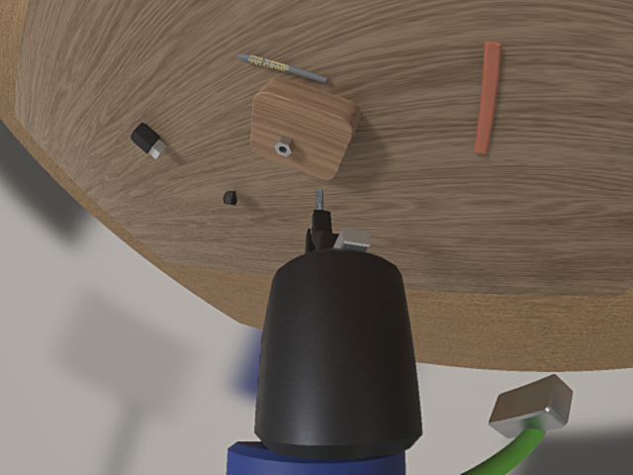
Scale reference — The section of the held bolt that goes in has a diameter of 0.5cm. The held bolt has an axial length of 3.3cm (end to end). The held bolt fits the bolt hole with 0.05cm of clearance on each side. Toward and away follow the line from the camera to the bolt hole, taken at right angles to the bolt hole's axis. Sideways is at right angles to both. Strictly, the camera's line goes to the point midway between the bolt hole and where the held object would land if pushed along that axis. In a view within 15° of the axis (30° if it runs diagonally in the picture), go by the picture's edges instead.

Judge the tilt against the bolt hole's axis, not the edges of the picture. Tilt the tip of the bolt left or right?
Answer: Right
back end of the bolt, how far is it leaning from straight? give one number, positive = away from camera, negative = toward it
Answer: -14°
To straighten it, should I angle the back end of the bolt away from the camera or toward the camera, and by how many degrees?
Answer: Away from the camera, 14 degrees
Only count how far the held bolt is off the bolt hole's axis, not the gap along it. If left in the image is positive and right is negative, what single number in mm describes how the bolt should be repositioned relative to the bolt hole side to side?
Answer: +34.3 mm
